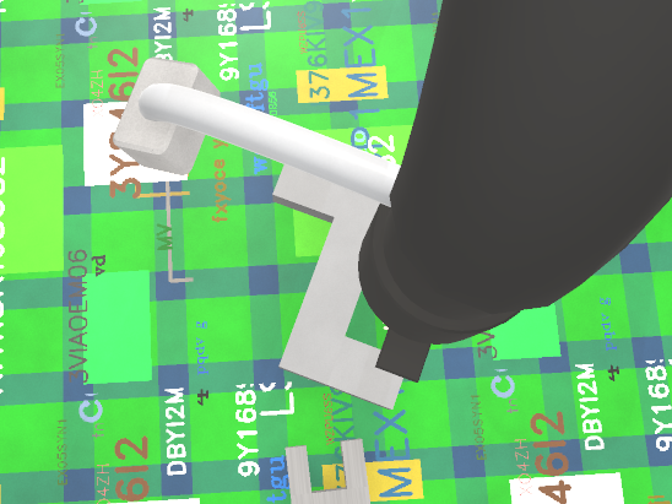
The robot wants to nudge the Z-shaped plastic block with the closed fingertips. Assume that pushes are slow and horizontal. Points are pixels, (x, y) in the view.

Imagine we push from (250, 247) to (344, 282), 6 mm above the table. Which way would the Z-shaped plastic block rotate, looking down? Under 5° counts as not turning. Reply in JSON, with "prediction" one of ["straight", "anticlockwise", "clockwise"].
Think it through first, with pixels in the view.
In the view, it goes mostly right.
The center of mass is at (338, 278).
The push's line passes through the center of mass.
Pushing right, through the center of mass, slides it with almost no turn.
Answer: {"prediction": "straight"}
